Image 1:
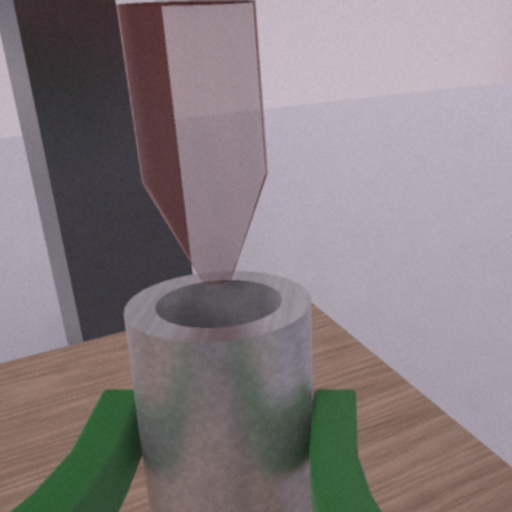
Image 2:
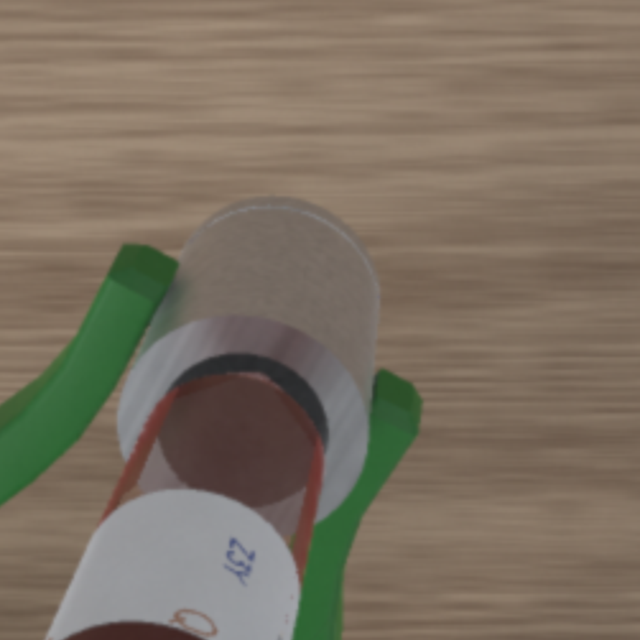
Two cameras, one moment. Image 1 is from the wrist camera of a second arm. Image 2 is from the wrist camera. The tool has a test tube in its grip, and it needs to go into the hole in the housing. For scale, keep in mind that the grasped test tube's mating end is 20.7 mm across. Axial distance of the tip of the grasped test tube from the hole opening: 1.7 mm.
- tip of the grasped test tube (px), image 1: [217, 279]
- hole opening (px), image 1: [219, 301]
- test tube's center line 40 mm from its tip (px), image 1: [191, 39]
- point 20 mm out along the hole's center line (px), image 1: [211, 185]
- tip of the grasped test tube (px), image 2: [254, 391]
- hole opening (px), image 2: [242, 432]
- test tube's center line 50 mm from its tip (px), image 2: [182, 612]
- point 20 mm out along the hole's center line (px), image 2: [223, 509]
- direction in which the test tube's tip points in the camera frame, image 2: [0.04, -0.44, 0.89]
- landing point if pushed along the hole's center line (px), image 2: [255, 385]
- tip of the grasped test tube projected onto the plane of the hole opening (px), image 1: [217, 288]
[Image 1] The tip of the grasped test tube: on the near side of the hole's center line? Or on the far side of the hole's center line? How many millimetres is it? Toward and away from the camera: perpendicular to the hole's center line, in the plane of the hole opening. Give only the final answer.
far side, 6.5 mm
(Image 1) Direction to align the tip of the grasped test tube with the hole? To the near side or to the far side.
near side
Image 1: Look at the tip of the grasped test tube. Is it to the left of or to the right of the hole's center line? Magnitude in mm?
left, 0.2 mm
